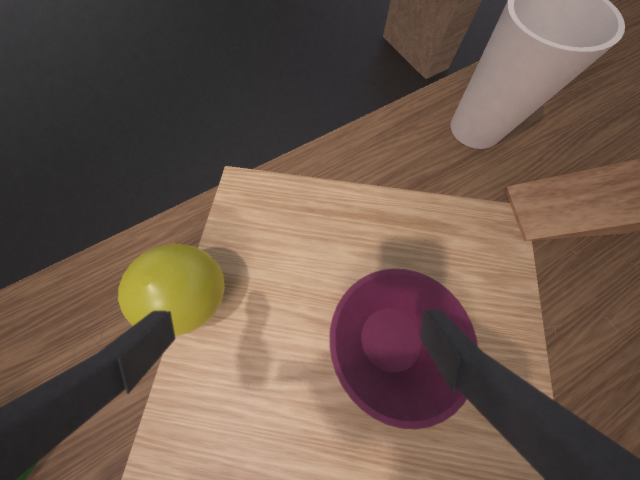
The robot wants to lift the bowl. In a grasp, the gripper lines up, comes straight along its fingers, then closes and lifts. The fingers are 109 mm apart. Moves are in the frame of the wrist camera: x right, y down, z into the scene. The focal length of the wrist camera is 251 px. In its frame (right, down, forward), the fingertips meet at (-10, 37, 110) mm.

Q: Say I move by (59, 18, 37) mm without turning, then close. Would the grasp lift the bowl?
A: Yes
